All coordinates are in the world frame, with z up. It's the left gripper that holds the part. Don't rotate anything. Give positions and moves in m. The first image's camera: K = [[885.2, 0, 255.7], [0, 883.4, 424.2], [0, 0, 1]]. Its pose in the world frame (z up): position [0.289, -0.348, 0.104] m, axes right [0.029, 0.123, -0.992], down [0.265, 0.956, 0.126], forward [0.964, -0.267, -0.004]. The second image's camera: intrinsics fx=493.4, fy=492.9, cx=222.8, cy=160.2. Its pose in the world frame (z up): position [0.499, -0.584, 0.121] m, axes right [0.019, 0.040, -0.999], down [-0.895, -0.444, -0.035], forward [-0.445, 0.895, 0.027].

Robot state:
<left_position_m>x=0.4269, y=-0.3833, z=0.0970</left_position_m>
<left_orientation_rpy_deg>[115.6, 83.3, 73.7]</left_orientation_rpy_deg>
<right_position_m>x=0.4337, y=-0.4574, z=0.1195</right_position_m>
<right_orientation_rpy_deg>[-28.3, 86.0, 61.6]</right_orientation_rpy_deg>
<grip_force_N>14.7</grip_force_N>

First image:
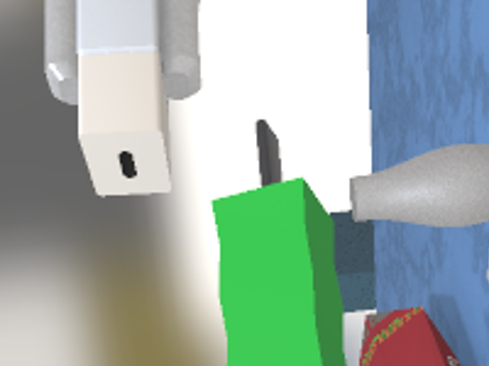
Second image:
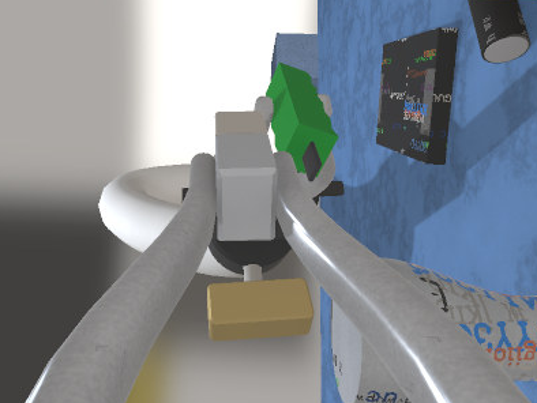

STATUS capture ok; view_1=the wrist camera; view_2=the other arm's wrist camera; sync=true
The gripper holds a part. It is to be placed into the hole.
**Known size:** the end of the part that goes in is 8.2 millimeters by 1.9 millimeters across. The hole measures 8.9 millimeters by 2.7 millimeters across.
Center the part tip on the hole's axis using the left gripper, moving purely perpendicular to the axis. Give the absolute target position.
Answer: x=0.4388, y=-0.3849, z=0.1230

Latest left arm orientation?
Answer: [115.6, 83.3, 73.7]
